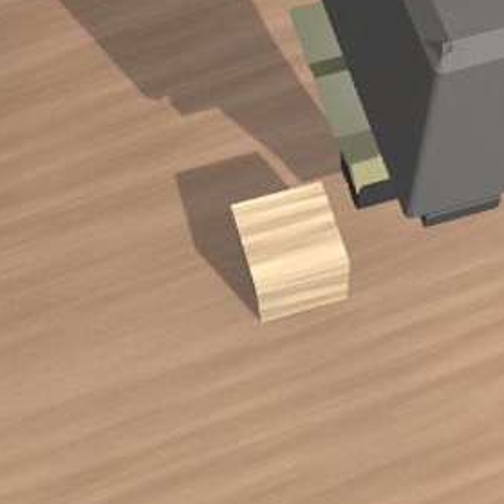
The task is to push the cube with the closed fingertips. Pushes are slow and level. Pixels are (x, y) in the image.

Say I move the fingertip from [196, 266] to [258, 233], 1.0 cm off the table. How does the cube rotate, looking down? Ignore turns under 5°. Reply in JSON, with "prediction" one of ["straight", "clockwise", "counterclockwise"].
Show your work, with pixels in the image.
In the image, it goes mostly right.
The center of mass is at [290, 253]. Projected to the push's height, it's at [290, 259].
The push's line passes above the center of mass.
Pushing right, above the center of mass, turns it clockwise.
Answer: {"prediction": "clockwise"}
